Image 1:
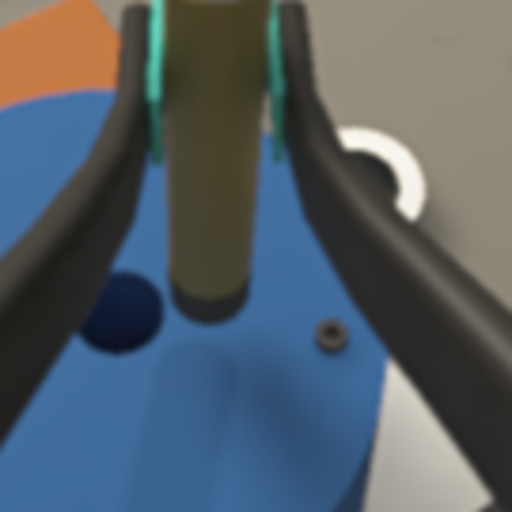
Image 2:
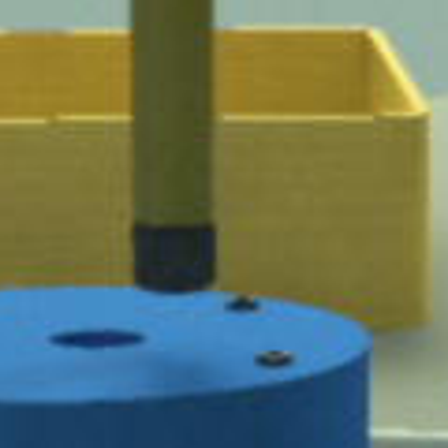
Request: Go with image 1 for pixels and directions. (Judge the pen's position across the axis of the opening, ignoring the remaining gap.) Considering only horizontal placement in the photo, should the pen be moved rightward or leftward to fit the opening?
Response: It should be moved leftward.
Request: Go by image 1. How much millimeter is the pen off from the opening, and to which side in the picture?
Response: 12.3 mm to the right
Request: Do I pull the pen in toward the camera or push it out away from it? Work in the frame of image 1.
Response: Push it out away from the camera, 2.5 mm.
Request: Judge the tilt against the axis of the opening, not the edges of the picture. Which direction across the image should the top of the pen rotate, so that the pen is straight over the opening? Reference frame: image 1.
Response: Left
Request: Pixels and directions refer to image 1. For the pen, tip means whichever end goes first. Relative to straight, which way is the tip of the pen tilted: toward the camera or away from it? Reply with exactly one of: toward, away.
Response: away
